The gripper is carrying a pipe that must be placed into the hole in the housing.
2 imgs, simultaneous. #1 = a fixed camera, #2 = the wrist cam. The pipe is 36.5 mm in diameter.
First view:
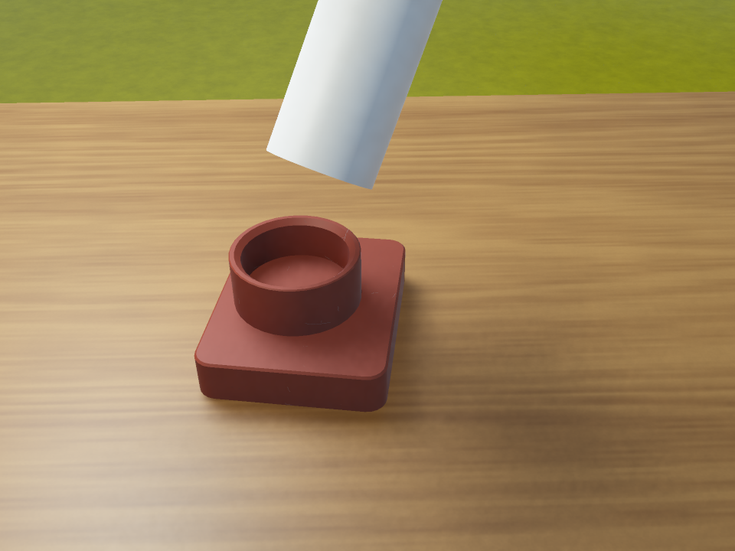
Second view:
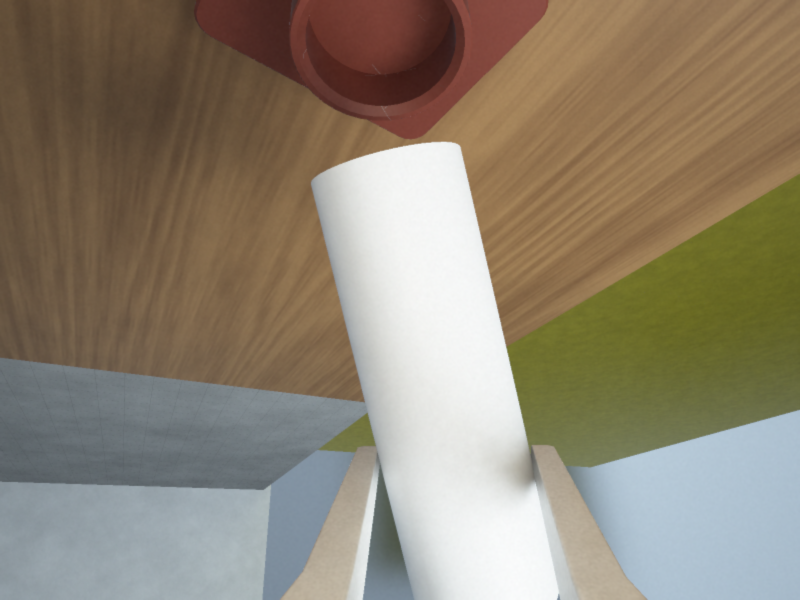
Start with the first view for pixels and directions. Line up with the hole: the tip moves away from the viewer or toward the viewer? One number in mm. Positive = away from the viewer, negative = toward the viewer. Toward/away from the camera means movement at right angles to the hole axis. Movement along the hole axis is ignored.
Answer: -5
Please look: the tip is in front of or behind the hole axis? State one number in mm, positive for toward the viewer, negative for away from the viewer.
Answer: -5
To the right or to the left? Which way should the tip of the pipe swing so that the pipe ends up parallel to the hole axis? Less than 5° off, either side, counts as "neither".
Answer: right
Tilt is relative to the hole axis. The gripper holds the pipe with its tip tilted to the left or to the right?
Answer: The tip is tilted to the left.
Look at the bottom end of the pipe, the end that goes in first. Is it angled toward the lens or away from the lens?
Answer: toward
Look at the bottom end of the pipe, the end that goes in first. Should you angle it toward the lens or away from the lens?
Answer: away
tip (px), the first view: (319, 169)
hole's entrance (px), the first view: (294, 250)
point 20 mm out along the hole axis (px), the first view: (291, 199)
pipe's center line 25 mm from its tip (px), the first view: (346, 95)
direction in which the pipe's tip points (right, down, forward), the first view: [-0.35, 0.93, 0.15]
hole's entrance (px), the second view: (381, 51)
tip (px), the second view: (385, 167)
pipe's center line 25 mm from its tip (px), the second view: (409, 269)
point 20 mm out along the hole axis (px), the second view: (383, 107)
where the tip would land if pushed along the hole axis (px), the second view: (383, 87)
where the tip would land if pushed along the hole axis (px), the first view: (322, 241)
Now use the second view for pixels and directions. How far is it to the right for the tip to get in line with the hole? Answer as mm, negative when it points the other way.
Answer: 0
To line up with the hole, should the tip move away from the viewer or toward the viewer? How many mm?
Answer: 11 mm toward
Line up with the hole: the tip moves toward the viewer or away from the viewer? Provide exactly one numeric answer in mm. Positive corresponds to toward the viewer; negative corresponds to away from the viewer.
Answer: 11
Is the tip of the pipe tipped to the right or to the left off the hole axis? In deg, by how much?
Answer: 12° left
